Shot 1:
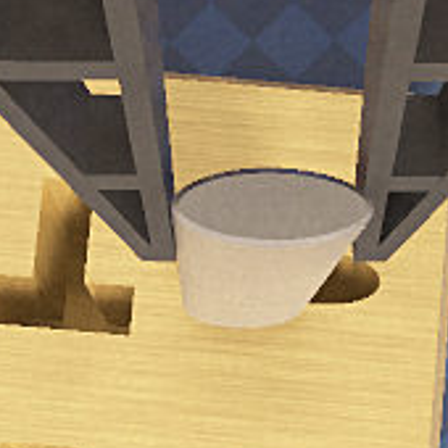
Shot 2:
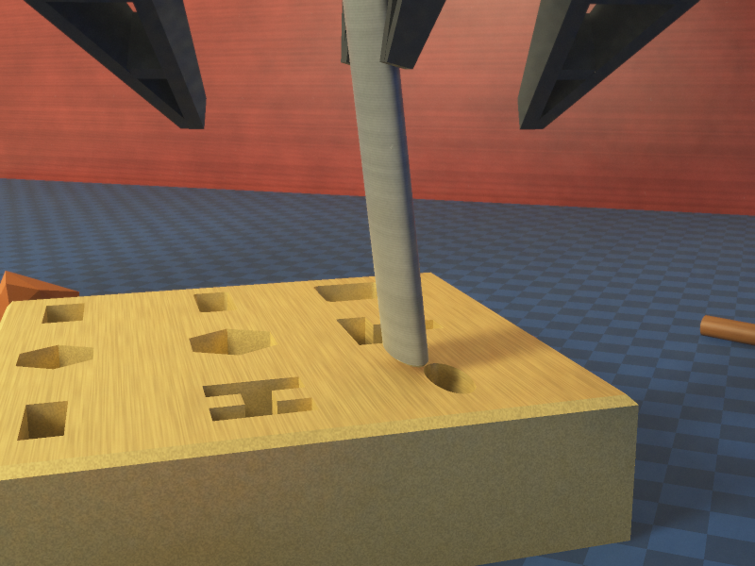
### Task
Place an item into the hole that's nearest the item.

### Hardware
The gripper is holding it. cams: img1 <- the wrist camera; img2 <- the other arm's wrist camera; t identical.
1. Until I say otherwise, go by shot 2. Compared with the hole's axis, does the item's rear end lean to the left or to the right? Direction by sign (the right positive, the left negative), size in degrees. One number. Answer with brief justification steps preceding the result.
Bottom at [405, 353]
50 mm back along its center line: [381, 134]
If it were straight, that would be at [405, 130]
The difference has a component of 22.9 px to the left
At about 4.72 px/mm, that's 22.9 / 4.72 = 4.9 mm
Its rear end leans asin(4.9 / 50) = 6° that way, so its bottom points to the right
So: -6
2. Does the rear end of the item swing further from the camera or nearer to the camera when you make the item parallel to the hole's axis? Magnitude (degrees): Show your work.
If it were straight, the item would be seen about 72° from end-on
It's seen about 67° from end-on
Its rear end leans 72 - 67 = 5° nearer to the camera, so its bottom points further from the camera
So: further, 5 degrees
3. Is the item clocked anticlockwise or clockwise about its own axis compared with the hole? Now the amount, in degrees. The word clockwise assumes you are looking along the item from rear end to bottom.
anticlockwise, 5 degrees
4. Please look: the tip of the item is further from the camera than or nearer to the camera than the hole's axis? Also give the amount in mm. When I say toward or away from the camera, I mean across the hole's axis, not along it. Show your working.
Shot 2: bottom at [405, 353], hole at [449, 377]
Shot 1: bottom at [243, 304], hole at [316, 276]
Let g be the gap along the axis, d the offset away from shot 2's camera, and s the offset to the right in shot 2
s ≈ -9.7 mm
In shot 2 it looks 5.4 mm out along the axis: 0.95 g + 0.33 d + 0.01 s = 5.4
In shot 1 it looks -11.1 mm across the axis (right is positive): -0.96 d + 0.3 s = -11.1
Solving: g = 2.8 mm, d = 8.5 mm
So: further, 8.5 mm
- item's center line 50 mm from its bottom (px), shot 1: [257, 258]
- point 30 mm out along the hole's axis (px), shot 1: [323, 220]
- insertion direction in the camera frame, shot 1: [-0.01, 0.11, 0.99]
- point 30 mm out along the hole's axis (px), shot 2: [450, 242]
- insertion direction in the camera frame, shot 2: [0.01, 0.97, 0.23]
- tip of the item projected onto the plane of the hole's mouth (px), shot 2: [405, 364]
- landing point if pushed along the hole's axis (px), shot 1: [243, 308]
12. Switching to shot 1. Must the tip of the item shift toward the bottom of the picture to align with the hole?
no
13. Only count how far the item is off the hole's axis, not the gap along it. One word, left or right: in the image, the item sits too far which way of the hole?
left
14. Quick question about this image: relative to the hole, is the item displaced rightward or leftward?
It's displaced leftward.
